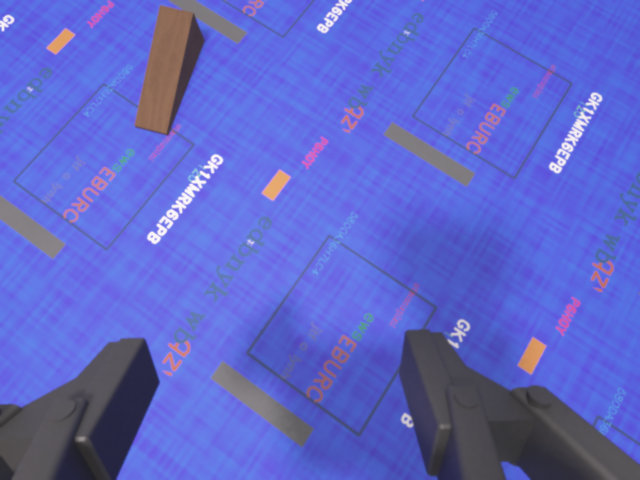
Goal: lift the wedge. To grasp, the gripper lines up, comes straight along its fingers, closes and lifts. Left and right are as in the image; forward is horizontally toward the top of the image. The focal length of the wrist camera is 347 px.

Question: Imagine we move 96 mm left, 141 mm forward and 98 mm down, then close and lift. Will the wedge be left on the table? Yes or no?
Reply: Yes

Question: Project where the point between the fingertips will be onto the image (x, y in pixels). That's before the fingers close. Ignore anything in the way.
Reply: (145, 98)
